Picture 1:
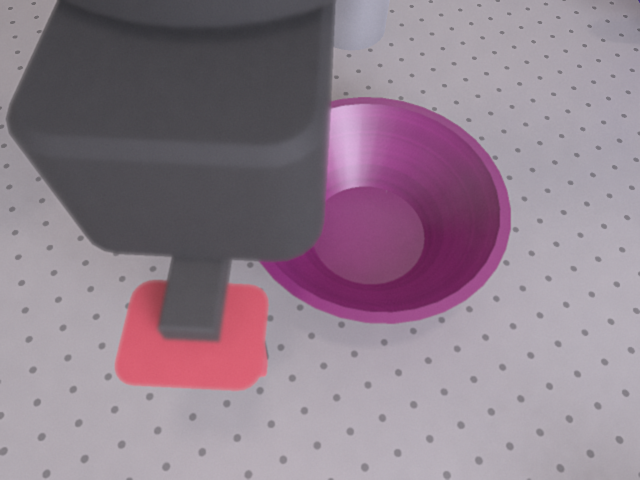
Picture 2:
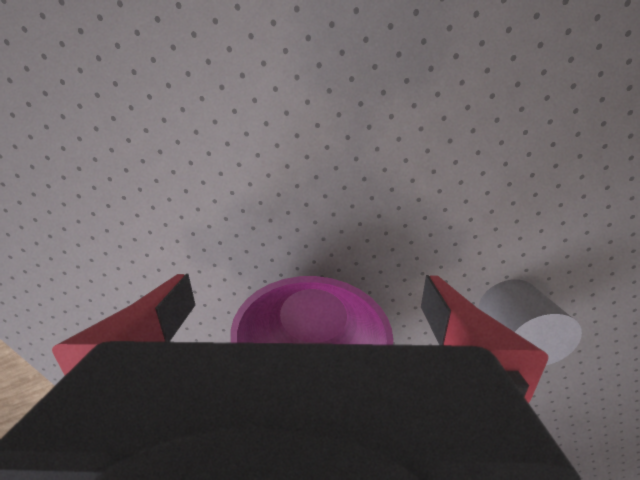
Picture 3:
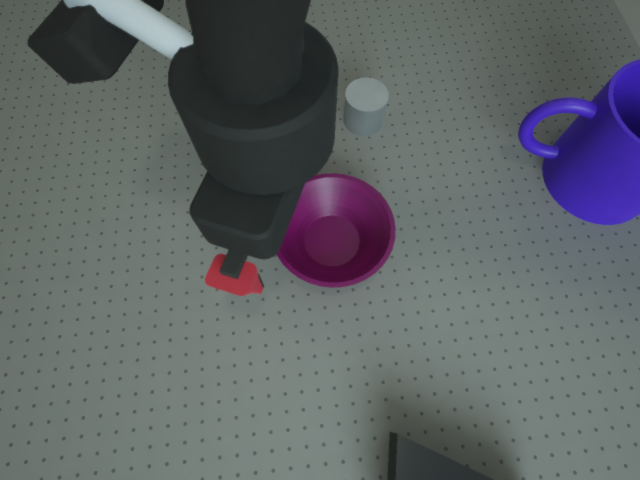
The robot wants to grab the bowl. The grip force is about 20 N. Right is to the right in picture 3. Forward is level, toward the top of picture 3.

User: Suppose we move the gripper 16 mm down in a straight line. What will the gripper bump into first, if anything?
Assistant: Nothing
